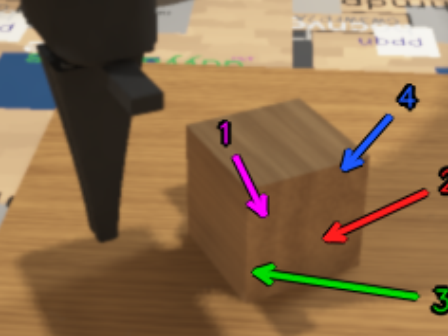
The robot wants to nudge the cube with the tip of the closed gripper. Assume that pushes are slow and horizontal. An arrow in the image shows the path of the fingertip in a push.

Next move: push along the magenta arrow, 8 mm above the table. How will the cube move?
It slides along with almost no turn.

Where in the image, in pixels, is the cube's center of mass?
(273, 196)

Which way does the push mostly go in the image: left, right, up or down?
down

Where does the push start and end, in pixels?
From (235, 157) to (263, 213)
